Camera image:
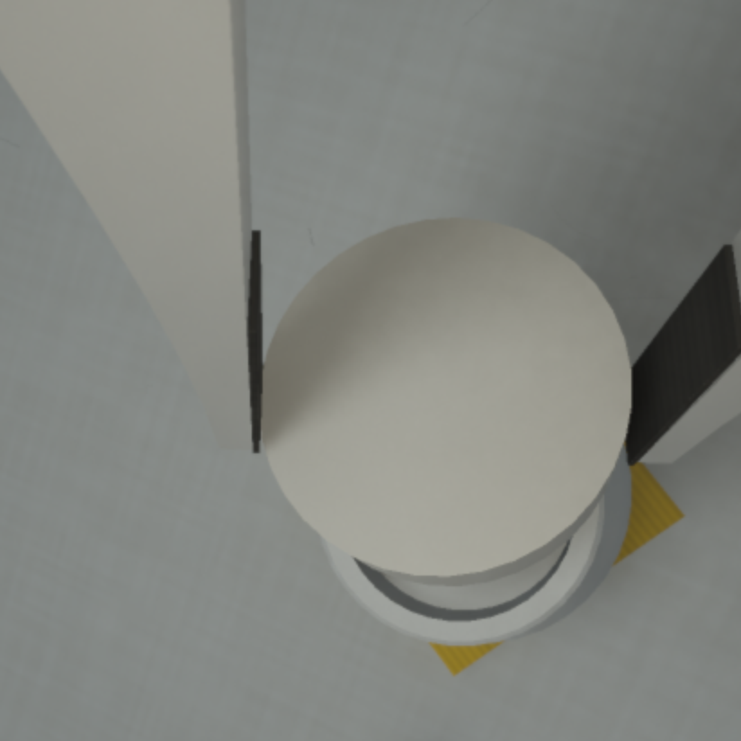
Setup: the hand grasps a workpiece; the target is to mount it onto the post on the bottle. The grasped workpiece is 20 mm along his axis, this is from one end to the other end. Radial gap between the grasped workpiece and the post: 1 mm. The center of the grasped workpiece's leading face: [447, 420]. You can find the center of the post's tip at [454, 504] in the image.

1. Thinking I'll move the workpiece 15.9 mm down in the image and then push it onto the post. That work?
No. Tilt the workpiece's tail end 12.6 deg down in the image, pivoting on its leading end. Then make that move, and slide it straight on.
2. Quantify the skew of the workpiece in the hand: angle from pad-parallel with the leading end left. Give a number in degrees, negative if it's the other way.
-14.9
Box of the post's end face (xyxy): [320, 366, 598, 640]
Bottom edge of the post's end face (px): [453, 640]
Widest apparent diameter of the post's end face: 278 px
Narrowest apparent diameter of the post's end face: 273 px
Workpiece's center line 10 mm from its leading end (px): [442, 406]
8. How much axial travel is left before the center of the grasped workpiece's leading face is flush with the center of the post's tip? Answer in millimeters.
Can't tell exactly from nearly end-on: probably 4 to 24 mm. A side view would help.
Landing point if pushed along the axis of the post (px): [451, 421]
